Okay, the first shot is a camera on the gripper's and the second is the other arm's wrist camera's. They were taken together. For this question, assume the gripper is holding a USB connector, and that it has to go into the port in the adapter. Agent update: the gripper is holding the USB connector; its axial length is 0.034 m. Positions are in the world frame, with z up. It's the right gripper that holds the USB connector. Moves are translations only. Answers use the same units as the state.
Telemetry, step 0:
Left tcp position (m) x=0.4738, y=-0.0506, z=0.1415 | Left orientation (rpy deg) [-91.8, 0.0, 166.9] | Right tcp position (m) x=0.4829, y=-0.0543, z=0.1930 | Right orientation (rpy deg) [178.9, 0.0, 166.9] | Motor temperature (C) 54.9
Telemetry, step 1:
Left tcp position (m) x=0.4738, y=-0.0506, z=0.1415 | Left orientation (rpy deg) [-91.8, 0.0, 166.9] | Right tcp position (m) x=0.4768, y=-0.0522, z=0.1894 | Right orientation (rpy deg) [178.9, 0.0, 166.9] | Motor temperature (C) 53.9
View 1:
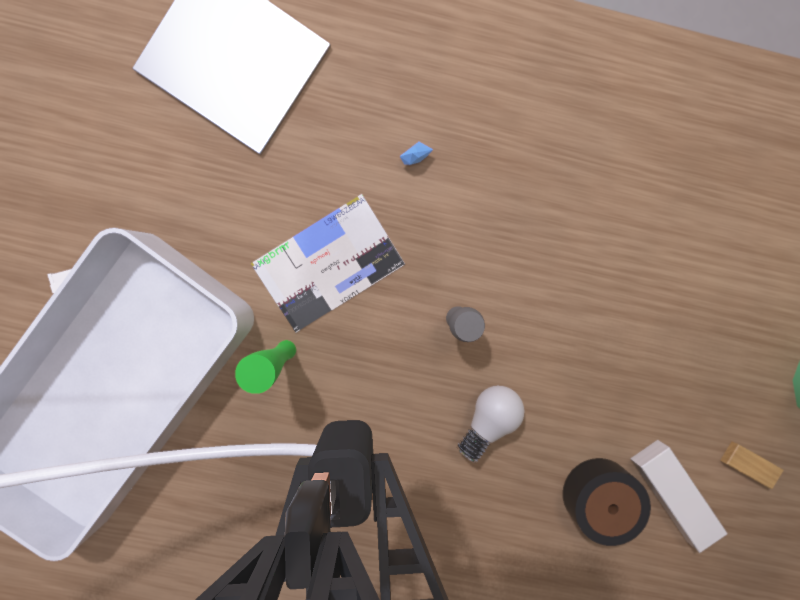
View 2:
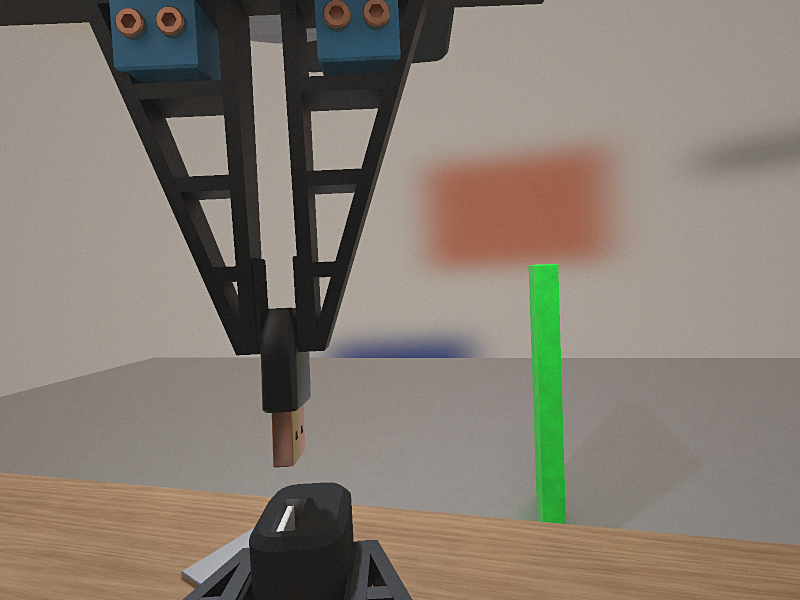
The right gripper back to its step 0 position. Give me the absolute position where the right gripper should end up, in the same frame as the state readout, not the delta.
x=0.4829, y=-0.0543, z=0.1930
